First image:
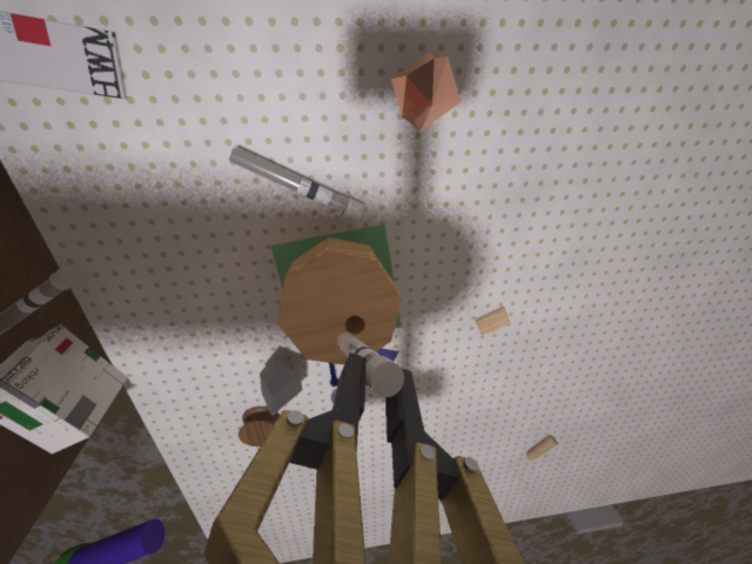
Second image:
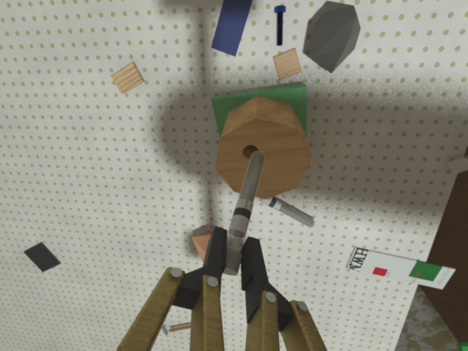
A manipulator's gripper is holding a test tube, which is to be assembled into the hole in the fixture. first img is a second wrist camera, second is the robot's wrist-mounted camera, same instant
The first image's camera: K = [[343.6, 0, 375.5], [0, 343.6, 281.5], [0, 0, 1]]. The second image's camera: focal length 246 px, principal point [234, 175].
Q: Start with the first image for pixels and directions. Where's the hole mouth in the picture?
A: [354, 325]
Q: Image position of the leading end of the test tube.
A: [345, 340]
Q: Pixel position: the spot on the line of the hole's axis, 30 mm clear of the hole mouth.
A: [357, 347]
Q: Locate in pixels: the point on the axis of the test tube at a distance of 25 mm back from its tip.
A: [353, 348]
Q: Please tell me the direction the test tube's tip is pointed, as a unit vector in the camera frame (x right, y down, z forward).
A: [-0.26, 0.00, 0.97]
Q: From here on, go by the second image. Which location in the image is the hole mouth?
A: [250, 152]
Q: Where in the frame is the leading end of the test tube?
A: [258, 155]
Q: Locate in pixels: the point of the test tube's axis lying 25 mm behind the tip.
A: [251, 182]
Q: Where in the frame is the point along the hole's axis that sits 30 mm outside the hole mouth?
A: [248, 174]
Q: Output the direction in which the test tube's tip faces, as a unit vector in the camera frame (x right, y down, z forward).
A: [0.26, -0.77, 0.58]
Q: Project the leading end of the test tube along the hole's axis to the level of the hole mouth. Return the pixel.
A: [259, 147]
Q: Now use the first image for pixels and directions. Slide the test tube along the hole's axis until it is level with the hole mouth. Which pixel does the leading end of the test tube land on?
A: [345, 332]
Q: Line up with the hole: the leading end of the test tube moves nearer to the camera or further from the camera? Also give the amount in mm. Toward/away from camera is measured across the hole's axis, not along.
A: 4.4 mm nearer
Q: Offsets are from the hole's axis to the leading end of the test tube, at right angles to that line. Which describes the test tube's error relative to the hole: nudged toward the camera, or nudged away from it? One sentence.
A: It's nudged away from the camera.
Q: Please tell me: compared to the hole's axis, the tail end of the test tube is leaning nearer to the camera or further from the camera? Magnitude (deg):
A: 16 degrees nearer
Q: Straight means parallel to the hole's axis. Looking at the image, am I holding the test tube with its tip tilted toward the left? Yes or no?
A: Yes
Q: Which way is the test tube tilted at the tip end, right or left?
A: Left
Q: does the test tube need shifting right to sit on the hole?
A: yes
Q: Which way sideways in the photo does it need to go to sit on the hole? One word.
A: right
